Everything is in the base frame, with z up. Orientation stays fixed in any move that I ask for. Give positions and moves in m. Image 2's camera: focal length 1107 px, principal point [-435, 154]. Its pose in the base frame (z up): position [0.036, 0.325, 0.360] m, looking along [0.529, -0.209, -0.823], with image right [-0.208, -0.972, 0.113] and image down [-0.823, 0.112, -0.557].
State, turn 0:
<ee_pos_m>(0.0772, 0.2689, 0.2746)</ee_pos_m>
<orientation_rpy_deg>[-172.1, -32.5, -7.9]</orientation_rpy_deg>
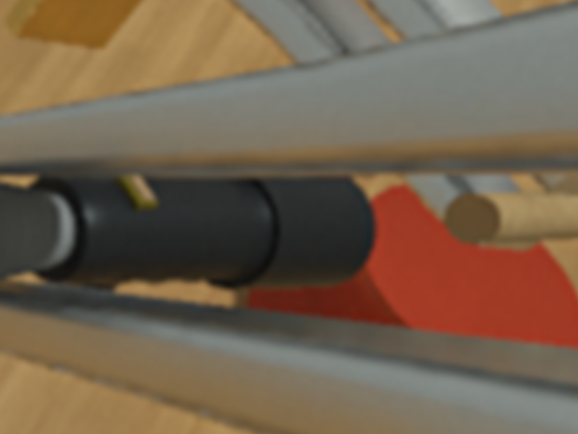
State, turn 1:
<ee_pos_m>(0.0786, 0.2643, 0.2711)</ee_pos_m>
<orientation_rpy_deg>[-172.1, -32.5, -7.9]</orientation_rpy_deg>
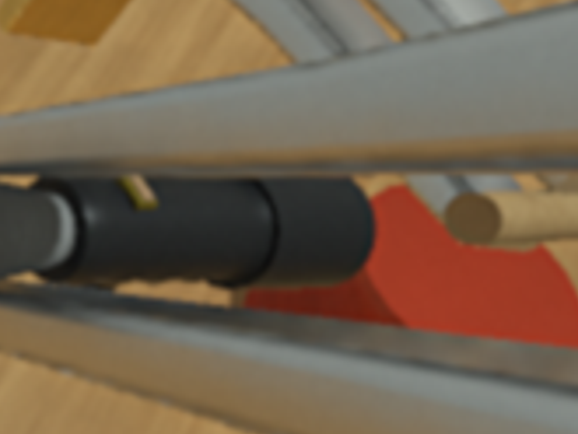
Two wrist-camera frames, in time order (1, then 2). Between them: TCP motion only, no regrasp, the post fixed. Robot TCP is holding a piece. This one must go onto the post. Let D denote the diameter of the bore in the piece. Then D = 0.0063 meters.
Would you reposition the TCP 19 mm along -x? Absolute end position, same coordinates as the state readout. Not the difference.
(0.0596, 0.2643, 0.2711)
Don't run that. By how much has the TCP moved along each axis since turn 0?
(0.0014, -0.0046, -0.0035)
